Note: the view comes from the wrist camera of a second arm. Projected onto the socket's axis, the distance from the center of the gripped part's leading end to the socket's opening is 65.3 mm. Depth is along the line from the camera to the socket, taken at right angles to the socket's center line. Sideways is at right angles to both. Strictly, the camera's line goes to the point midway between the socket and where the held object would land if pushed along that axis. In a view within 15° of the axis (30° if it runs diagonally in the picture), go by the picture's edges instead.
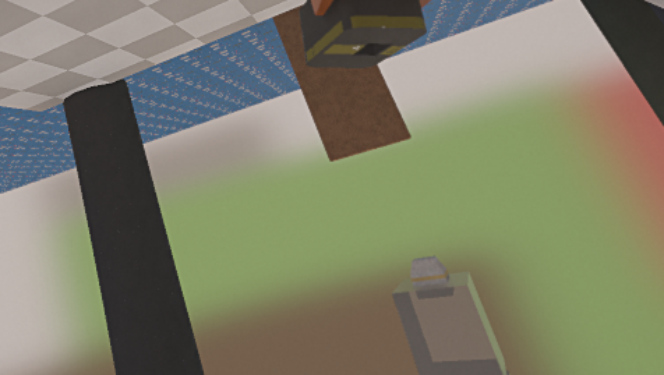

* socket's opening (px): (372, 50)
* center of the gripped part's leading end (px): (423, 258)
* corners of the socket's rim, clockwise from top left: (351, 56), (368, 43), (393, 44), (375, 56)
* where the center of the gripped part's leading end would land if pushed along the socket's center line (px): (380, 39)
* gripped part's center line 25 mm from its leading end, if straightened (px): (444, 364)
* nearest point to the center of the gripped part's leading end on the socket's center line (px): (411, 256)
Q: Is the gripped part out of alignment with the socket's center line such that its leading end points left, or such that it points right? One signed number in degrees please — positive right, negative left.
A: -10
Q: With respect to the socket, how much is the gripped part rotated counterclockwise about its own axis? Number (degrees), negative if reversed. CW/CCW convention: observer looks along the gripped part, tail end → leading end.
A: 37
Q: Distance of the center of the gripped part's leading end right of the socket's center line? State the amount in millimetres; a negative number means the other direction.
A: 3.1
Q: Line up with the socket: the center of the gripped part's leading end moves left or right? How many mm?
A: left, 3.1 mm
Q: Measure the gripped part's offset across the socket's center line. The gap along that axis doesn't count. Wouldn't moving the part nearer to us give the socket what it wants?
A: No
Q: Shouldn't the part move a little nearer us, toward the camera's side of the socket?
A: No
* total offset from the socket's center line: 10.2 mm
